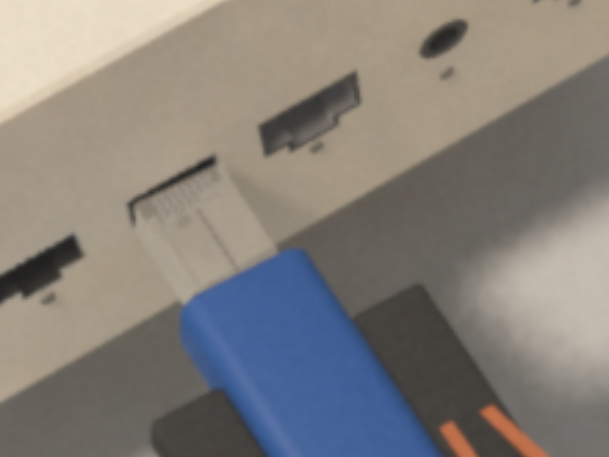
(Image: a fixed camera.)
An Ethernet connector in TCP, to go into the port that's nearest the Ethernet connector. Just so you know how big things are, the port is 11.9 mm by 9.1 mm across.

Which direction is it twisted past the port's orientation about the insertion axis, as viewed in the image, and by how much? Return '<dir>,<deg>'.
clockwise,8
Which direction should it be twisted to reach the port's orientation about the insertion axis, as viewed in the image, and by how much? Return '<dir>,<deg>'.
counterclockwise,8
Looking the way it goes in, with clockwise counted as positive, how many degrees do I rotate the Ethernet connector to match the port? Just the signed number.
-8
